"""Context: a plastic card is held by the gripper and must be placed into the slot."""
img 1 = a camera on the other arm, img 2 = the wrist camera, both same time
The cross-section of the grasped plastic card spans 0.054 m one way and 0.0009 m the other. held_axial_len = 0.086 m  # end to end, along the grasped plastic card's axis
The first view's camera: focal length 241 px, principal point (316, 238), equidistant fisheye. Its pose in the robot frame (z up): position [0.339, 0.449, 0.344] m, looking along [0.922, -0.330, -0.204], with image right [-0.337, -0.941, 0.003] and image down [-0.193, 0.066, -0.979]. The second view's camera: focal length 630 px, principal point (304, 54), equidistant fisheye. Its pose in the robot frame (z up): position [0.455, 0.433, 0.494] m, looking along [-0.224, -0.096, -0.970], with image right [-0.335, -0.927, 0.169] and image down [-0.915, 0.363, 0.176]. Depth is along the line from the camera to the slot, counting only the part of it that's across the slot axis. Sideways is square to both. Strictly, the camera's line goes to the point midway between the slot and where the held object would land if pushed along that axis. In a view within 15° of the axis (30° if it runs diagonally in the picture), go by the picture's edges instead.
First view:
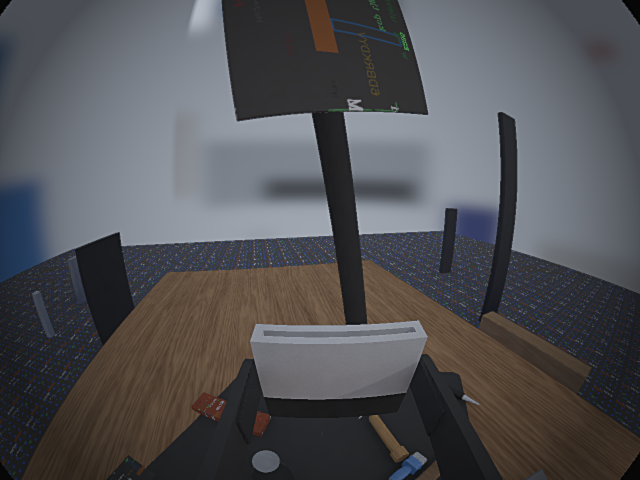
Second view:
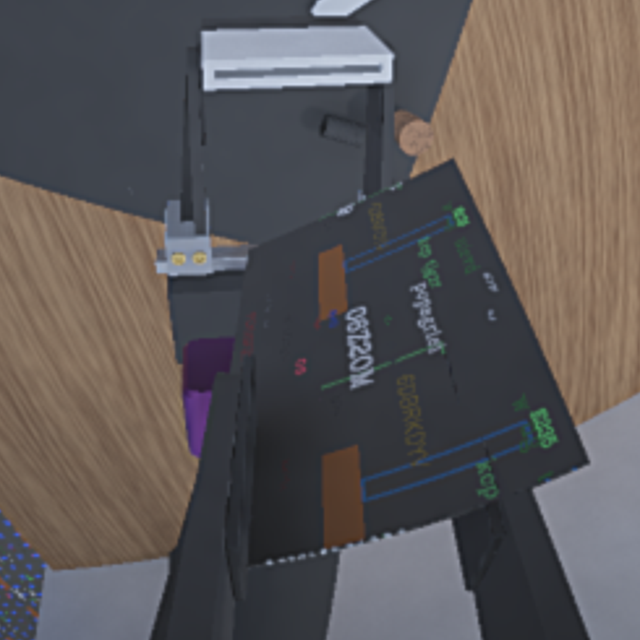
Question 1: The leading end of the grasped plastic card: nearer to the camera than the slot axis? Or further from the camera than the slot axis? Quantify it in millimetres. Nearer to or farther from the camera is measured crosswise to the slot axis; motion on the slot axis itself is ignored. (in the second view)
9.0 mm further
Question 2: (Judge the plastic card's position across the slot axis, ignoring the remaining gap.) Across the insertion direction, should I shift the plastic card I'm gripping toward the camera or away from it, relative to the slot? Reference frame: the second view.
I should shift it toward the camera.
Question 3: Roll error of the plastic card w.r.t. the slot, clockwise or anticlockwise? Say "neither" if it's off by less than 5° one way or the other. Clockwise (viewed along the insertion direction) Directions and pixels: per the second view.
anticlockwise
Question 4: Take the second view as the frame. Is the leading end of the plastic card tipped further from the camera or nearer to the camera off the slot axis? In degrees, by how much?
5.2° further
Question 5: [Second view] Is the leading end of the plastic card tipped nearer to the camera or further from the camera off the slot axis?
further
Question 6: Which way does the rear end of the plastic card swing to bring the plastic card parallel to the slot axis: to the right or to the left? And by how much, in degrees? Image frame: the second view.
8.6° right
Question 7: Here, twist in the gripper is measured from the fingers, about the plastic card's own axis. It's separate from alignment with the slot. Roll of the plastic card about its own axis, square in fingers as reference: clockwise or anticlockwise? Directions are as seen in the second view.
anticlockwise
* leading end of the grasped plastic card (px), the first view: (358, 111)
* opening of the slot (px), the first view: (340, 334)
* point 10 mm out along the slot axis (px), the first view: (342, 312)
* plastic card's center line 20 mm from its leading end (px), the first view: (341, 36)
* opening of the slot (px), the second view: (299, 71)
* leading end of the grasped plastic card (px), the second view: (349, 207)
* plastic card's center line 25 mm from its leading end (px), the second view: (356, 269)
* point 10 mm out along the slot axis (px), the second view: (304, 82)
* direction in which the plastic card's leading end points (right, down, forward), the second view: [0.01, -0.28, 0.96]
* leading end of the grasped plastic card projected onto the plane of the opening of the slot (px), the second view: (301, 98)
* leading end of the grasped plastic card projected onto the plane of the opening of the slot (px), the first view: (345, 353)
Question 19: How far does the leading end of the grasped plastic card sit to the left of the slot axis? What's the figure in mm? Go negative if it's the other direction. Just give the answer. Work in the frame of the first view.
-2.1
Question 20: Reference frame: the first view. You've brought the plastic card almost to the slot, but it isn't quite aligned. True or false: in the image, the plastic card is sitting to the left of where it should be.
False
